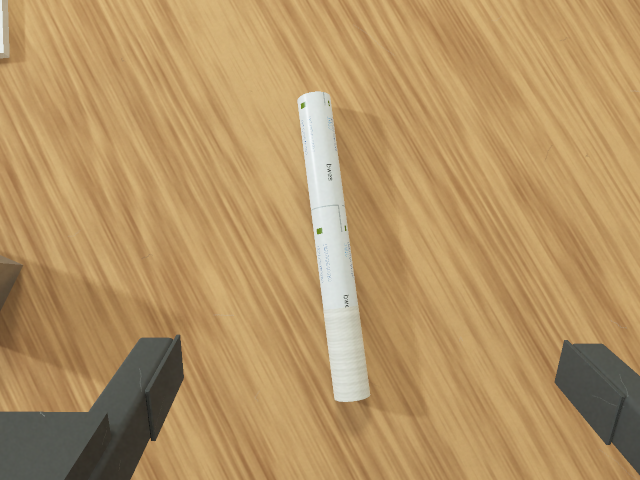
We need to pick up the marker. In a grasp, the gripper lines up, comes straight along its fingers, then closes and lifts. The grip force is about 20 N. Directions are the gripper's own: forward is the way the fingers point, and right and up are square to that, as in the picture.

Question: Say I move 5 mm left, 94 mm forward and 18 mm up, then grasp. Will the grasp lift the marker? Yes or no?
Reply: No

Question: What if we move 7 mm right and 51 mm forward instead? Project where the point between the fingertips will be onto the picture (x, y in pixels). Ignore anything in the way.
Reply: (372, 278)

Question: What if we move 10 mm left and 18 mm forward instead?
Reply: (331, 324)

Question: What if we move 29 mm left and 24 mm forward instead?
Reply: (267, 313)

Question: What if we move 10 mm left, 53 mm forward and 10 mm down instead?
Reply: (326, 300)

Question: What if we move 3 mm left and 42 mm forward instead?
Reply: (347, 289)

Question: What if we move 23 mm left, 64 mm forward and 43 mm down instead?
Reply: (292, 357)

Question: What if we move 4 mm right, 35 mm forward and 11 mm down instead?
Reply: (370, 328)

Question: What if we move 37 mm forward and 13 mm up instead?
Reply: (360, 259)
